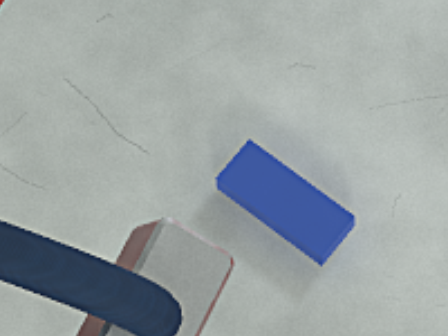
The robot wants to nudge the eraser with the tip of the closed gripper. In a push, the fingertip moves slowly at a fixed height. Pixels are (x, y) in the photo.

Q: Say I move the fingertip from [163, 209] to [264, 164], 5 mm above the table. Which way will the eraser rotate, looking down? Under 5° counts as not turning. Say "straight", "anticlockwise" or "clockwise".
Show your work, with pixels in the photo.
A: In the photo, it goes mostly right.
The center of mass is at [285, 202].
The push's line passes above the center of mass.
Pushing right, above the center of mass, turns it clockwise.
Answer: clockwise
